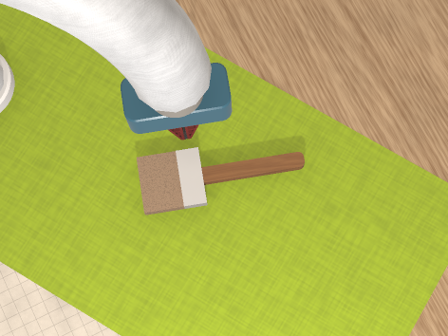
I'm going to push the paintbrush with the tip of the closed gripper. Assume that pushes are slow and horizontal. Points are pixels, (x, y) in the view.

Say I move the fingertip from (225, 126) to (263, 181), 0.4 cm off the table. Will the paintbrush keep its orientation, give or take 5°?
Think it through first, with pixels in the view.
In the view, it goes mostly down.
The center of mass is at (200, 176).
The push's line passes right of the center of mass.
Pushing down, right of the center of mass, turns it clockwise.
Answer: No
